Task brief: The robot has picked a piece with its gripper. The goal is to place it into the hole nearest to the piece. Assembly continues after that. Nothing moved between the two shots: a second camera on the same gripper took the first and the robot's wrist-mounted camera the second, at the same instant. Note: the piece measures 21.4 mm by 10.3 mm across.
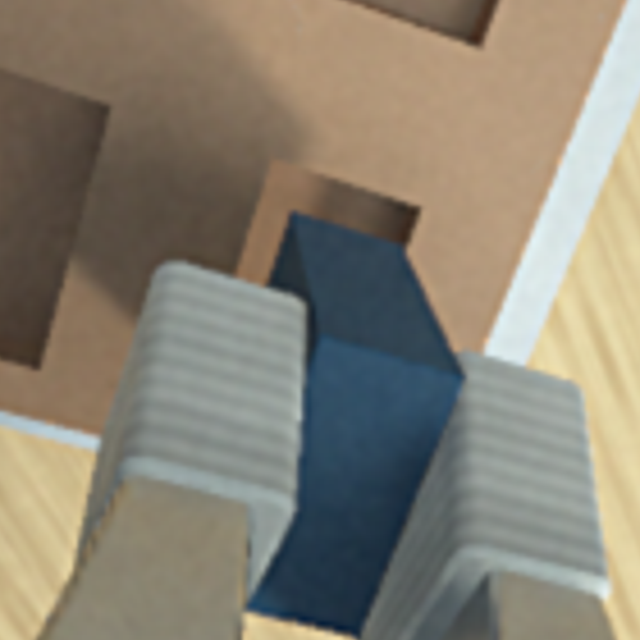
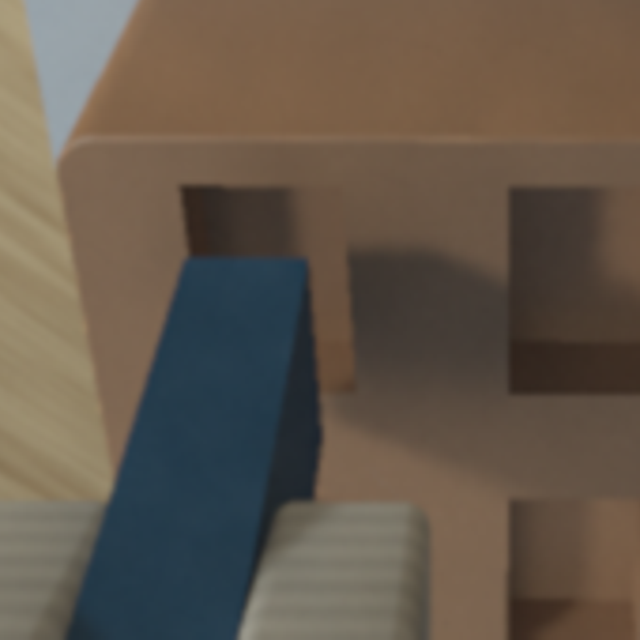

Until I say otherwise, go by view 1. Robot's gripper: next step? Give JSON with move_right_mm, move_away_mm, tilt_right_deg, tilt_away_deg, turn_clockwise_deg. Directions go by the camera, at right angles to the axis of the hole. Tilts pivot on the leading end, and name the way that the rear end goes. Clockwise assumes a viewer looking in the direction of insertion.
{"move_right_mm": 0.2, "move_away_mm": -0.4, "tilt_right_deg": 0, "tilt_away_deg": 0, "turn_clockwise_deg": 0}
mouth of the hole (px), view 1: (304, 312)
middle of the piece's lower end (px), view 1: (308, 339)
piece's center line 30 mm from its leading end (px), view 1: (338, 485)
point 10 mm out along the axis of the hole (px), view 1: (313, 350)
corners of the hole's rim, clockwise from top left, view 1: (273, 158), (422, 207), (332, 451), (191, 412)
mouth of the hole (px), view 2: (271, 294)
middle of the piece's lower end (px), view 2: (257, 349)
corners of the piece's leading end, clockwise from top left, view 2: (184, 255), (309, 254), (324, 436), (209, 436)
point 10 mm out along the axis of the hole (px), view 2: (248, 393)
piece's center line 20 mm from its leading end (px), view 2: (202, 599)
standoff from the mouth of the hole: 6.1 mm
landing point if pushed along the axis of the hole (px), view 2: (270, 290)
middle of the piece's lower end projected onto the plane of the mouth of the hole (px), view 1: (302, 316)
